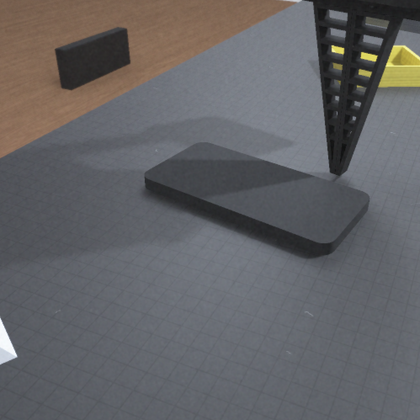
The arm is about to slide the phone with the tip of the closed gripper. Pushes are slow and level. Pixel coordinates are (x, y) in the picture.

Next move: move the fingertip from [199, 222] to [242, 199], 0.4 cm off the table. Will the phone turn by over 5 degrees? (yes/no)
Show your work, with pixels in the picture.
In the picture, it goes mostly right.
The center of mass is at [254, 190].
The push's line passes through the center of mass.
Pushing right, through the center of mass, slides it with almost no turn.
Answer: no
